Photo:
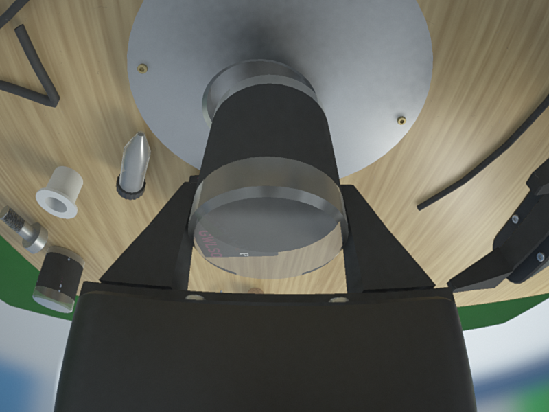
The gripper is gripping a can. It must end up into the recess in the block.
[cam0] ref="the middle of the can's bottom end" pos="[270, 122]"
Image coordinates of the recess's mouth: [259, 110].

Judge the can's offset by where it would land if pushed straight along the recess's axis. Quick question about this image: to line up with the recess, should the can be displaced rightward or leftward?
It should be displaced leftward.
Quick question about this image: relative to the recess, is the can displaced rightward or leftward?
It's displaced rightward.
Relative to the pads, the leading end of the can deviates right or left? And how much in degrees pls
0.0°
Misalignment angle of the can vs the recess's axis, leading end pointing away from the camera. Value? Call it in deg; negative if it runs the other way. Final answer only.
3.3
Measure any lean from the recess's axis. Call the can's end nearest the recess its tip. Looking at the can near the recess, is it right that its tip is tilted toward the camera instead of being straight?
No
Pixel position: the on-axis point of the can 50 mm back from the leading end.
[268, 208]
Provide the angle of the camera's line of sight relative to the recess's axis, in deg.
36.5°
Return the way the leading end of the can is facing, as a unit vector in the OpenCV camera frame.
[0.00, -0.77, 0.64]
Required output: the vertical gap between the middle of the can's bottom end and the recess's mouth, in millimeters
9.0 mm
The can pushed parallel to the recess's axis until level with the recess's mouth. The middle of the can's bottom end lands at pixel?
[270, 110]
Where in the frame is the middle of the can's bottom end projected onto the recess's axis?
[258, 122]
